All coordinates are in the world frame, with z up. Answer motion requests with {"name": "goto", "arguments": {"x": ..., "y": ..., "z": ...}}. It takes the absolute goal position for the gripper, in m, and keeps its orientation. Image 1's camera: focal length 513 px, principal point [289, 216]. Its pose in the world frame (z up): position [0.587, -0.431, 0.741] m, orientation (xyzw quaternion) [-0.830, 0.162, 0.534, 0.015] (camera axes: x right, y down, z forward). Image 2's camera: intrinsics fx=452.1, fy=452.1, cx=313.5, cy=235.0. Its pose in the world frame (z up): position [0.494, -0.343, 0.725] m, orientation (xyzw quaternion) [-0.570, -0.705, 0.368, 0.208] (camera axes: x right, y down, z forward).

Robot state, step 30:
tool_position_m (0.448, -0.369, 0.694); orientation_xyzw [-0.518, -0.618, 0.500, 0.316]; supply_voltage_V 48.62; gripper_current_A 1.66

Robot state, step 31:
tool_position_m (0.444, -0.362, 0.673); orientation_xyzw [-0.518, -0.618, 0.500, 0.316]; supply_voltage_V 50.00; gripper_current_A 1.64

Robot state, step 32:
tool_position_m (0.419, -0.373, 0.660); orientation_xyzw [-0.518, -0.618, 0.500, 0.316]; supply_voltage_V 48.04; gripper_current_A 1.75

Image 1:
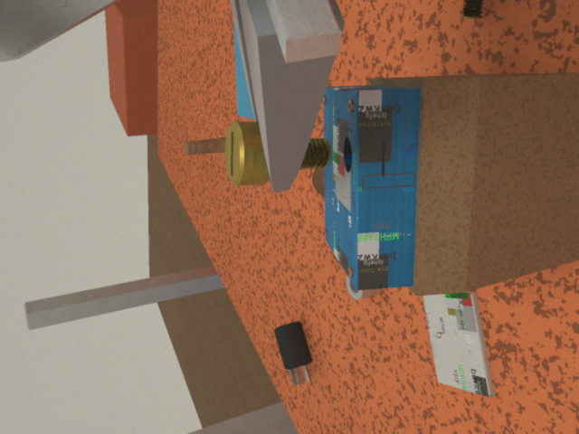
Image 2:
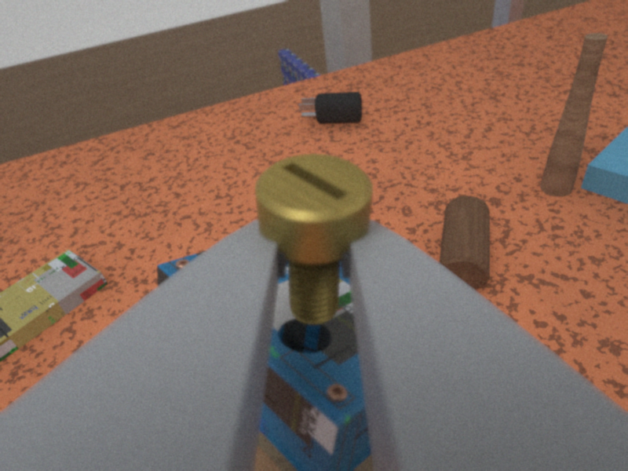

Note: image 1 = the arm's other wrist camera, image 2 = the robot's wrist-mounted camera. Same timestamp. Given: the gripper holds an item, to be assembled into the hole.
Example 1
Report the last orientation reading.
[-0.518, -0.618, 0.500, 0.316]
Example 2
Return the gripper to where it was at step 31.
{"name": "goto", "arguments": {"x": 0.444, "y": -0.362, "z": 0.673}}
